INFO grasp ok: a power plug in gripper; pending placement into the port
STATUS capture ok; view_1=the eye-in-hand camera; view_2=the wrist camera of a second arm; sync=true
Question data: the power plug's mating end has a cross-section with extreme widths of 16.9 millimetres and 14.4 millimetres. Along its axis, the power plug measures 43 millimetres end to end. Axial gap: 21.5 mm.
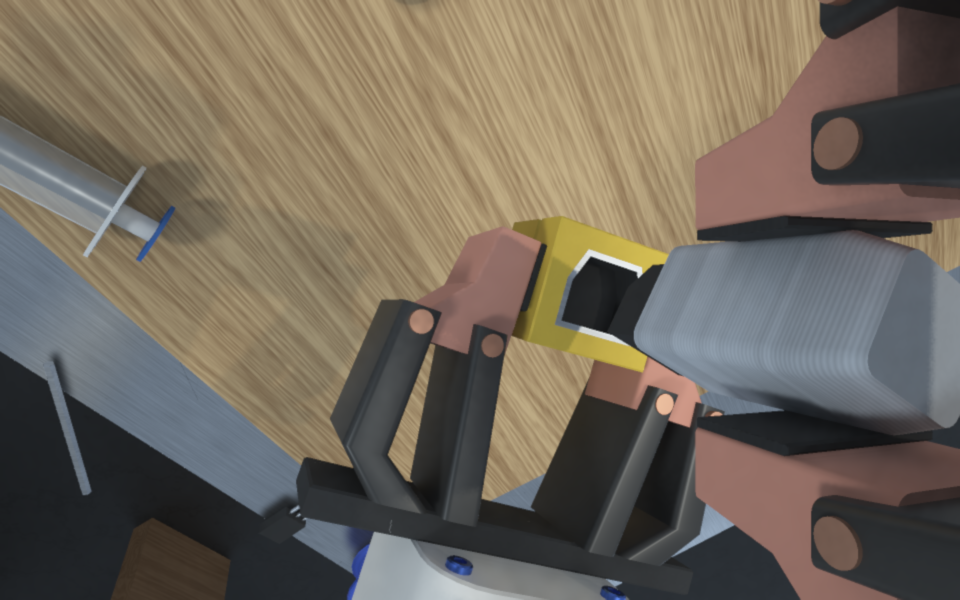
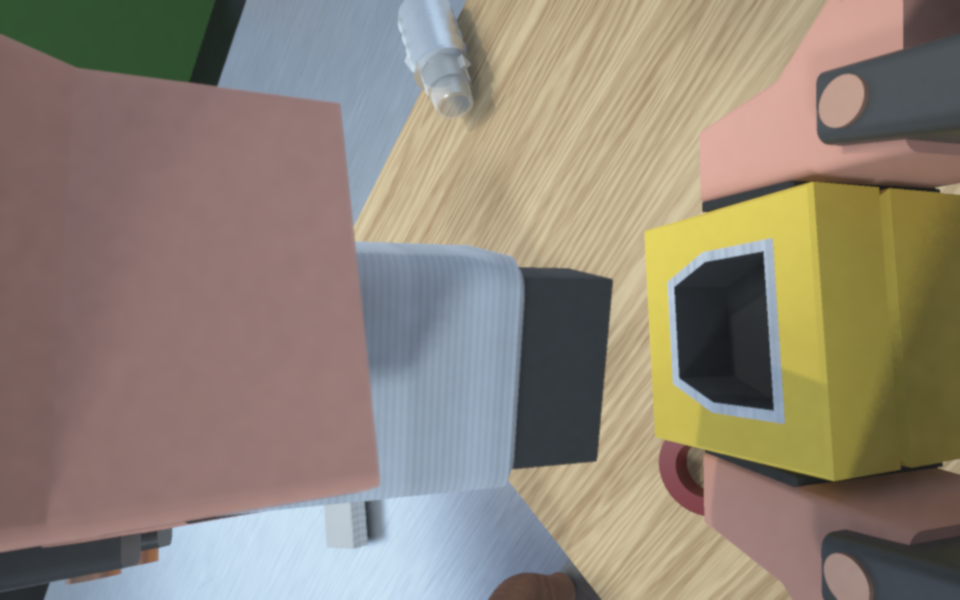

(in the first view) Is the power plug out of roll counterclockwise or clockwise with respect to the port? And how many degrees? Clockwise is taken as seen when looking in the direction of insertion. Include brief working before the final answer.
Across its tip, its midline runs from (642, 354) to (675, 281)
Matched to the port, that would run from (649, 357) to (668, 277)
So it's rolled about 13° clockwise
=> Clockwise, 13°
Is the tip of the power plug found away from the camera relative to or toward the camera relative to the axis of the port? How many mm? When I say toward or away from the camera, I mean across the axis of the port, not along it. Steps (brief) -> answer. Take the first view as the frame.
The first view: tip at (659, 317), port at (605, 297)
The second view: tip at (570, 352), port at (718, 331)
Let g be the gap along the axis, d the offset away from the first view's camera, and s the offset downward in the first view
s ≈ 2.2 mm
In the first view it looks 9.7 mm out along the axis: 0.52 g + 0.85 d - 0.01 s = 9.7
In the second view it looks 13.9 mm out along the axis: 0.73 g + 0.08 d - 0.68 s = 13.9
Solving: g = 21.3 mm, d = -1.6 mm
=> Toward, 1.6 mm
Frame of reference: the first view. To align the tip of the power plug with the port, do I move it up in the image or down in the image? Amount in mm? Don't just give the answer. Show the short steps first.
Tip at (659, 317), port at (605, 297)
Gap along the axis ≈ 21.5 mm
Pushed straight in, it lands at (595, 306)
Its miss has a component of 10.5 px down in the image
Scale that way ≈ 4.75 px/mm
Offset = 10.5 / 4.75 = 2.2 mm
=> Up, 2.2 mm
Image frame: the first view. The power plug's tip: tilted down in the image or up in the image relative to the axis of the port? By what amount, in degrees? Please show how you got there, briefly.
Tip at (659, 317)
30 mm back along its center line: (815, 330)
If it were straight, that would be at (808, 342)
The difference has a component of 12.6 px up in the image
At about 8.0 px/mm, that's 12.6 / 8.0 = 1.6 mm
Its back end leans asin(1.6 / 30) = 3° that way, so its tip points down in the image
=> Down, 3°
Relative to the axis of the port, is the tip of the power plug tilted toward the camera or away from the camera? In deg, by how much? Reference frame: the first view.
Toward, 1°
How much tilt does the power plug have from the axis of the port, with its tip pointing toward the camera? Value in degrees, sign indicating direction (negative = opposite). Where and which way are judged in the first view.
1
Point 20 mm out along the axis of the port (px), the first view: (664, 305)
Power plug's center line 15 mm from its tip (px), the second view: (424, 356)
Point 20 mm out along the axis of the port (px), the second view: (570, 337)
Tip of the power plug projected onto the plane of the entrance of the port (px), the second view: (734, 344)
